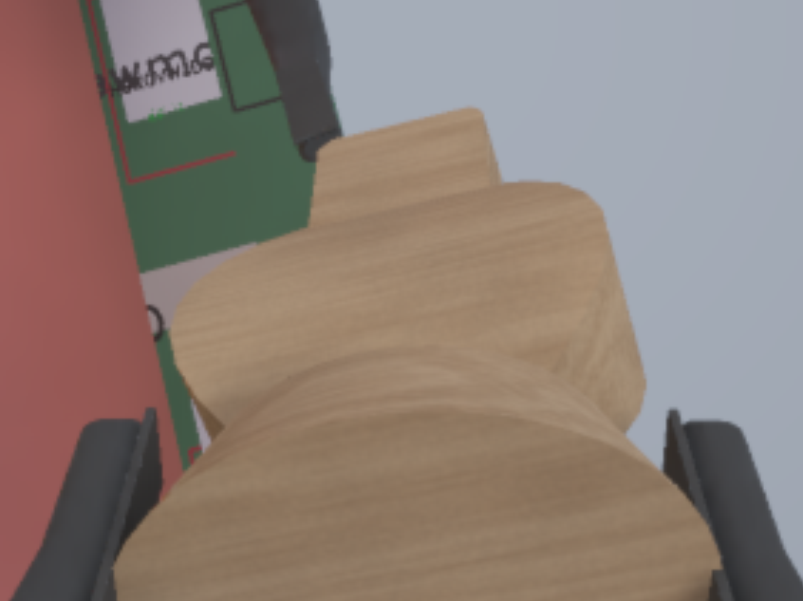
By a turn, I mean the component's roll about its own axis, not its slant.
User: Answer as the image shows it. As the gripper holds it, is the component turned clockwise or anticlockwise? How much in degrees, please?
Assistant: 16 degrees anticlockwise

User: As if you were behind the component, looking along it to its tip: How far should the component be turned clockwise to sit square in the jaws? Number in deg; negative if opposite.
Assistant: +16

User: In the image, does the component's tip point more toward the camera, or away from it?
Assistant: Away

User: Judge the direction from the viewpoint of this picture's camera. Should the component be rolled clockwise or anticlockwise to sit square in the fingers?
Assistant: Clockwise

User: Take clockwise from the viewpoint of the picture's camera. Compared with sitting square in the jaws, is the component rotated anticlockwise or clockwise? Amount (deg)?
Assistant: 16 degrees anticlockwise
